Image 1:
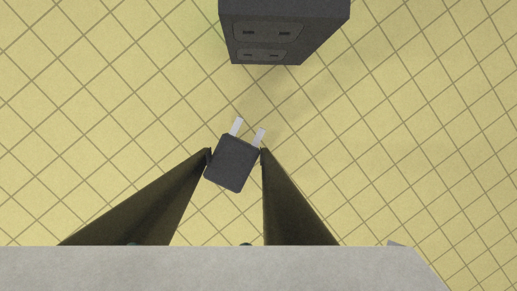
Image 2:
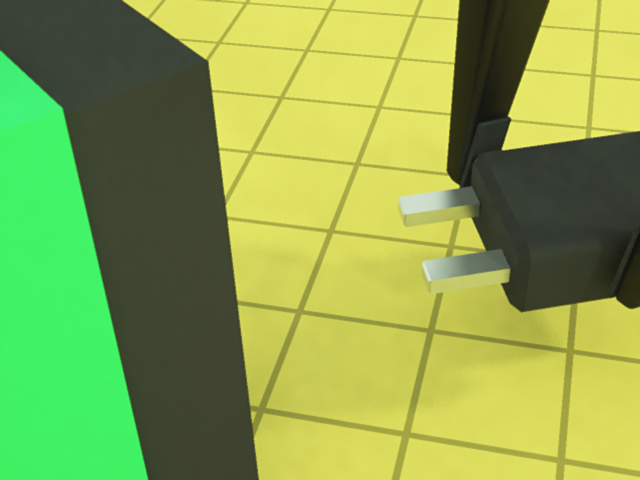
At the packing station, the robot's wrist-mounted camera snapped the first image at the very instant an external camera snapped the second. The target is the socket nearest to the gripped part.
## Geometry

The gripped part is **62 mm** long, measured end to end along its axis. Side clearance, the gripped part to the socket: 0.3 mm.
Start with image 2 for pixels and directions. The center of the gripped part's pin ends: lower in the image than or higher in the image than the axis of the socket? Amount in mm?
Lower, 9 mm
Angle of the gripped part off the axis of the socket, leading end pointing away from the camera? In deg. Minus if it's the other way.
20
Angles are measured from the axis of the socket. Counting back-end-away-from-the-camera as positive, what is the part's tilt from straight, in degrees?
-20 degrees
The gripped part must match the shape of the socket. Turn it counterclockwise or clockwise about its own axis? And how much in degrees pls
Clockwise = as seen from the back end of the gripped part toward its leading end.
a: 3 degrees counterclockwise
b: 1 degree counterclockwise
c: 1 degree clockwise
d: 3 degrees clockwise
d
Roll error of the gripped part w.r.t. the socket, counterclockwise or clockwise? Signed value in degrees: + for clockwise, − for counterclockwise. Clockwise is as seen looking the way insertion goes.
-3
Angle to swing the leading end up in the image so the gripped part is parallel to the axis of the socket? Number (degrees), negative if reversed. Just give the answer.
-18
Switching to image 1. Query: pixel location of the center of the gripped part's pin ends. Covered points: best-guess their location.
(251, 122)
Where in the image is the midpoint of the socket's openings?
(261, 55)
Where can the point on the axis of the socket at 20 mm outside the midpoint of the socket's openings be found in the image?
(260, 80)
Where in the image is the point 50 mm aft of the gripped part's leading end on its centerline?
(227, 172)
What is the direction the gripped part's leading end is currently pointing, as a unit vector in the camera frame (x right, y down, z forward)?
[0.45, -0.89, -0.08]
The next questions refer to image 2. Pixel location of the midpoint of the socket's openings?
(175, 315)
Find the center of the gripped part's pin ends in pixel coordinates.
(412, 243)
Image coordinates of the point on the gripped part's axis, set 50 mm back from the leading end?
(626, 211)
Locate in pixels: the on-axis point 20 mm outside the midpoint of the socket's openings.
(258, 274)
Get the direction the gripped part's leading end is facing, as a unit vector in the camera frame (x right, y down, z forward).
[-0.98, 0.15, -0.11]
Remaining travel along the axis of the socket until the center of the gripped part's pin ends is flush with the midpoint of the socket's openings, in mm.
56 mm
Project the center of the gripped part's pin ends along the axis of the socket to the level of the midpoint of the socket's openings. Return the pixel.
(197, 356)
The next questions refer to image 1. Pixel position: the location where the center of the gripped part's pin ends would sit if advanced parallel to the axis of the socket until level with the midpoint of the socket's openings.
(251, 57)
